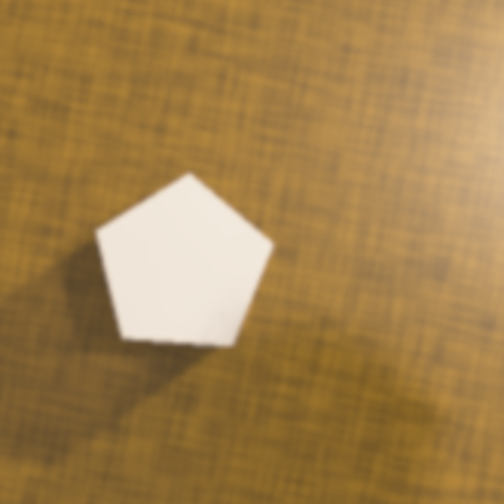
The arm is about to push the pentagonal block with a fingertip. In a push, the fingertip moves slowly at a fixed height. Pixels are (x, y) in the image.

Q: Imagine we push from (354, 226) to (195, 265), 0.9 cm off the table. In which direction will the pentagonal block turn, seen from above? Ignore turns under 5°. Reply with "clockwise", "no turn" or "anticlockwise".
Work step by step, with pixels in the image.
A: In the image, it goes mostly left.
The center of mass is at (180, 268).
The push's line passes through the center of mass.
Pushing left, through the center of mass, slides it with almost no turn.
Answer: no turn
